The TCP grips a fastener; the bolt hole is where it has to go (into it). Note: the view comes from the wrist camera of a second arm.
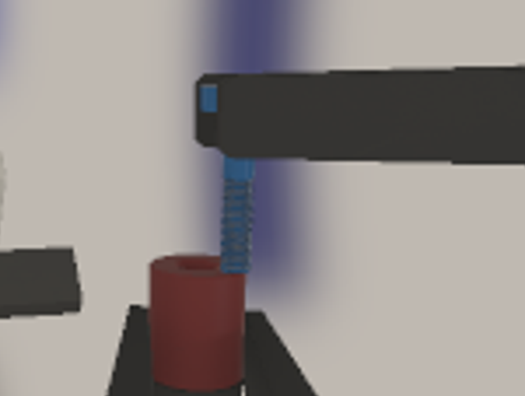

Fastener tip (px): (235, 270)
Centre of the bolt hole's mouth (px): (197, 264)
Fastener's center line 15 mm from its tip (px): (237, 191)
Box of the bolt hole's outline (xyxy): [178, 260, 216, 269]
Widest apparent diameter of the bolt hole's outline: 38 px
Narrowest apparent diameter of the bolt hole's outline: 9 px
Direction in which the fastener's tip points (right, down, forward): [0.00, 0.99, 0.17]
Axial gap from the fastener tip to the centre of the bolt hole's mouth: 0.2 mm
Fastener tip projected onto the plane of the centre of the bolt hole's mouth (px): (235, 271)
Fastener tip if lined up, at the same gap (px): (197, 263)

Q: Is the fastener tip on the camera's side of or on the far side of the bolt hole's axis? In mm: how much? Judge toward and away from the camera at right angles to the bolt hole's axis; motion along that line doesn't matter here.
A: Unclear from this view: probably between 11.0 mm to the camera's side and 1.0 mm to the far side. I'd look again from closer, or from another side.

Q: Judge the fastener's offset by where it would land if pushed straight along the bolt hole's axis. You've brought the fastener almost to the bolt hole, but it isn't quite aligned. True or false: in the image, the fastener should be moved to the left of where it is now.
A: True

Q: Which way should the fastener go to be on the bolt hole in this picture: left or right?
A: left
